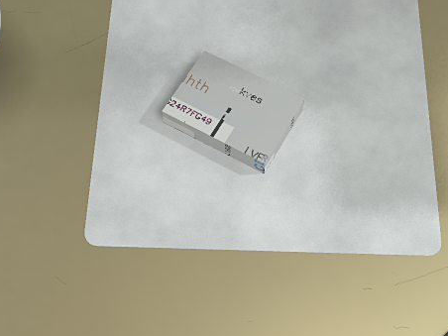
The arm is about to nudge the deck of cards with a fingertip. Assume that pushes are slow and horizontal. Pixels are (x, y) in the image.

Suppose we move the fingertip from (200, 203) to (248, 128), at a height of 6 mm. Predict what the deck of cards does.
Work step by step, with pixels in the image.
In the image, it goes mostly up.
The center of mass is at (233, 110).
The push's line passes right of the center of mass.
Pushing up, right of the center of mass, turns it counterclockwise.
Answer: It slides, and turns counterclockwise by about 40° (seen from above).
